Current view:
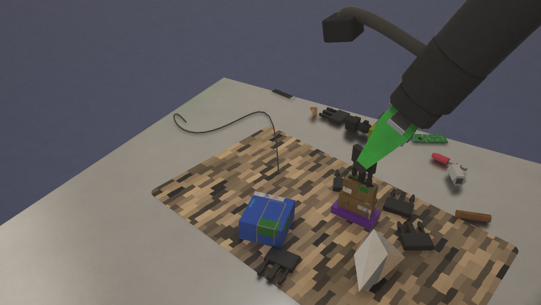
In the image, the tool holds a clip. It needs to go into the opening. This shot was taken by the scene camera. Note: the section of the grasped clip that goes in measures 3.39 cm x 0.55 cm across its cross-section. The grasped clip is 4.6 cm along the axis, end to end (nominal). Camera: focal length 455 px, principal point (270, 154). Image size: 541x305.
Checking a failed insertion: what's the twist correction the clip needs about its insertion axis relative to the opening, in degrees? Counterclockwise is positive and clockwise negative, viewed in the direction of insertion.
23°
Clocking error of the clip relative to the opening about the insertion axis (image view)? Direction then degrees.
CW 23 deg
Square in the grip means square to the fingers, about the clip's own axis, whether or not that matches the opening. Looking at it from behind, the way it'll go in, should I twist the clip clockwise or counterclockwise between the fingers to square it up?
counterclockwise
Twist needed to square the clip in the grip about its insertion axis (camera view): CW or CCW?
CCW
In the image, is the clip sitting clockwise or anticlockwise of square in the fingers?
clockwise
